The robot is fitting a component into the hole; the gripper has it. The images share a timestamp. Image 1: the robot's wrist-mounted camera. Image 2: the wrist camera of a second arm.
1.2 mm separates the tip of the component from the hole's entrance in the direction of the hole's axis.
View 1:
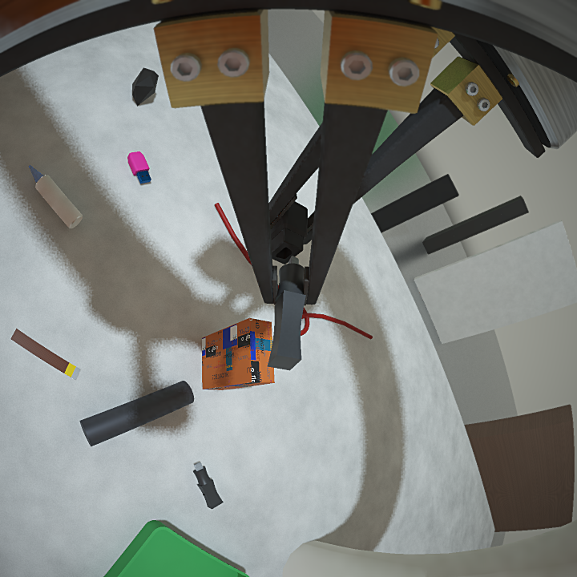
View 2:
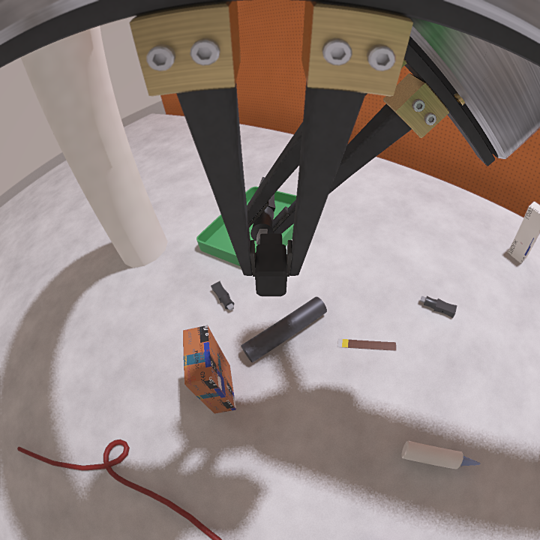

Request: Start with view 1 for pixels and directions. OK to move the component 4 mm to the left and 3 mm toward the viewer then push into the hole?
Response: Not yet. Roll the component 19° clockwise, as seen from its tail end. Then make that move, and guide it straight in.

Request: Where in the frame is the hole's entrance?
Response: (284,253)

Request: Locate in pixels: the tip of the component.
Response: (293,260)

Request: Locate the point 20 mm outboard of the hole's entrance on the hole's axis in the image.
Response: (281,297)

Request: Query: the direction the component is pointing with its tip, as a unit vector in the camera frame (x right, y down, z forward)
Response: [0.08, -0.85, 0.52]

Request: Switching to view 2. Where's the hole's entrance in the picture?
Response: (271,243)

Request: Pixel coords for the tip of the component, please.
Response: (261,242)

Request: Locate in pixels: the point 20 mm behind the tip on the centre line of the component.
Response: (263,213)

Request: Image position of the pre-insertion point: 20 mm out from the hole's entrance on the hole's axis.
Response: (271,215)

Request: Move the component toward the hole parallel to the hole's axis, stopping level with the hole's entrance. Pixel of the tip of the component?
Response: (261,243)

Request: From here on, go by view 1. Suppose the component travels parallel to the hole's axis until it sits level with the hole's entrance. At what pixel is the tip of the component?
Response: (293,258)

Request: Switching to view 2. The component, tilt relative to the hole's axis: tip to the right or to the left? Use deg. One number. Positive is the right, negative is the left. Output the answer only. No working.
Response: -2
